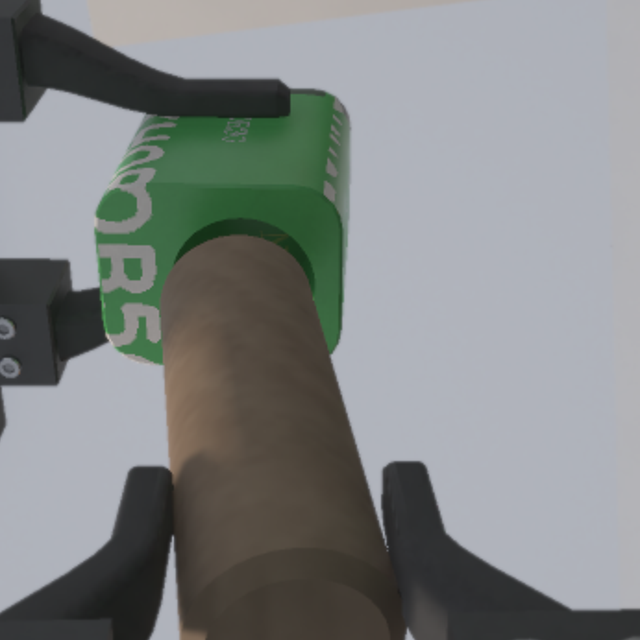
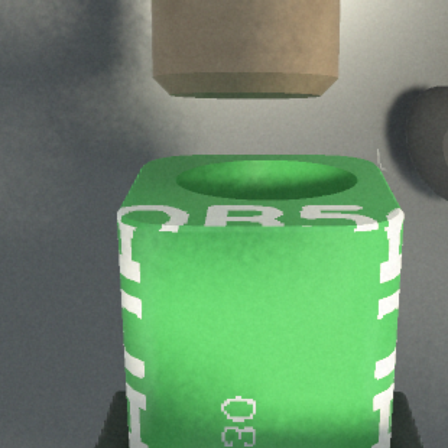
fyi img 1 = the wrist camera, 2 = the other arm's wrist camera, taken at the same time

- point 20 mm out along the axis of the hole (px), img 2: [267, 5]
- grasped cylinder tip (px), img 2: [245, 95]
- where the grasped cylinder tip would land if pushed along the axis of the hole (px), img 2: [245, 178]
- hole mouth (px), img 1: [243, 285]
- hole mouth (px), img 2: [266, 178]
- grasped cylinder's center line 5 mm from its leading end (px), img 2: [245, 51]
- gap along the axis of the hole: 9.9 mm
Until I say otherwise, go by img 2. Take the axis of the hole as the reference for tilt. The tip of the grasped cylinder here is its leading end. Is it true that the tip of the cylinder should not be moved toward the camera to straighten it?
Yes
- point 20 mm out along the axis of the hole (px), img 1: [229, 347]
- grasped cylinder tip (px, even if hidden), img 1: [235, 299]
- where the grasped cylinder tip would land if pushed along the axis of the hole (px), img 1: [242, 270]
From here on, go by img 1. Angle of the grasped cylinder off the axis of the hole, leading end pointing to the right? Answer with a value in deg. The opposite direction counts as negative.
-10
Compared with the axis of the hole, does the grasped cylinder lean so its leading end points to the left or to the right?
left
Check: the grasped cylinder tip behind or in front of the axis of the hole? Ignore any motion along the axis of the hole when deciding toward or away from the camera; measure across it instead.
in front
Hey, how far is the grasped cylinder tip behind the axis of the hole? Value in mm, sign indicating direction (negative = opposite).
-2.4
